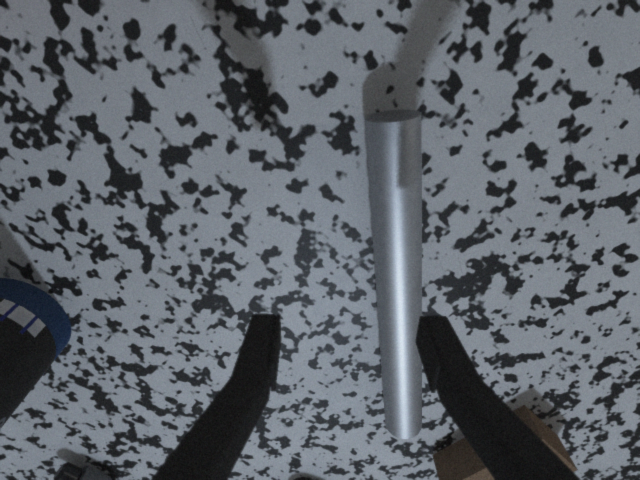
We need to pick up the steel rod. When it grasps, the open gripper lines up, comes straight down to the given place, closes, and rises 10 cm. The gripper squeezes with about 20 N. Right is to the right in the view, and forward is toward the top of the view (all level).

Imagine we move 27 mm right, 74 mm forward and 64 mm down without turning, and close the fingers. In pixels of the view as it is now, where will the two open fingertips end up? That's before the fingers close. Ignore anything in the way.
[356, 70] and [473, 72]

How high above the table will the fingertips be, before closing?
6 mm

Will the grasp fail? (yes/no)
yes
